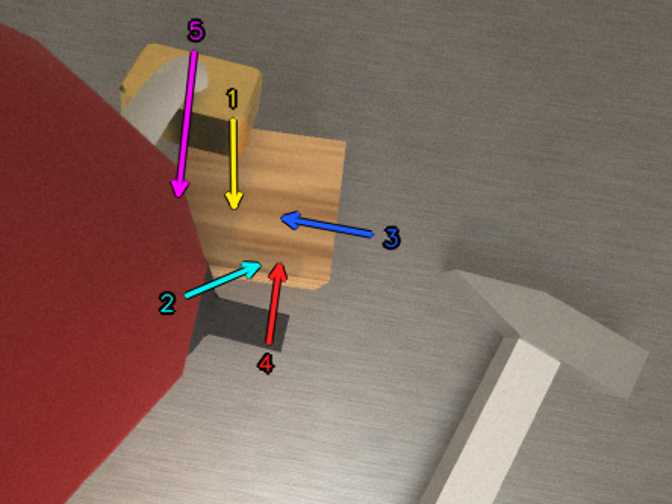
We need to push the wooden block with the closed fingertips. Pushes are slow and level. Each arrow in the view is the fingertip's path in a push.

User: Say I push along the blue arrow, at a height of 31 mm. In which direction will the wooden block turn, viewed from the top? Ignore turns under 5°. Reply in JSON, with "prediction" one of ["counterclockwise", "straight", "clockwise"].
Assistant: {"prediction": "straight"}
